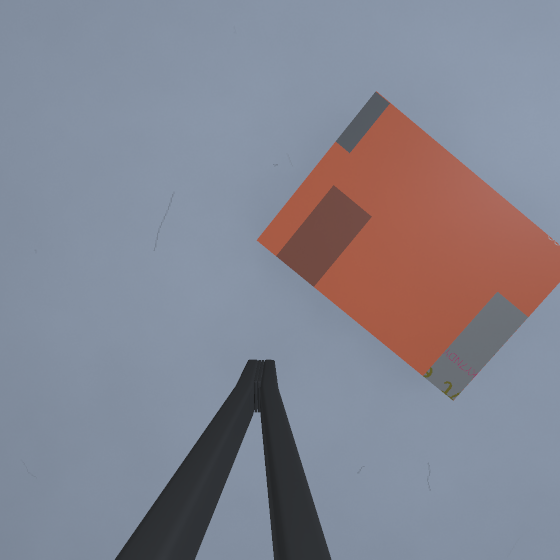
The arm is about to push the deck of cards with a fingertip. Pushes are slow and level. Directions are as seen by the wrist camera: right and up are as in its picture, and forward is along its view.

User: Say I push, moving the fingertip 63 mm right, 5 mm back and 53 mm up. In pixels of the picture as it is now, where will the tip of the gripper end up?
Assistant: (426, 238)

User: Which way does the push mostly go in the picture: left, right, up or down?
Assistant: right

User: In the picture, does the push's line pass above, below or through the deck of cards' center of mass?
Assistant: Through it

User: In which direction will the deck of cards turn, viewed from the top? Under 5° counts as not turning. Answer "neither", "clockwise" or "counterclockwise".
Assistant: neither

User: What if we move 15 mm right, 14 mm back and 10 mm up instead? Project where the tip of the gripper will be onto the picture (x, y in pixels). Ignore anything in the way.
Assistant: (302, 356)
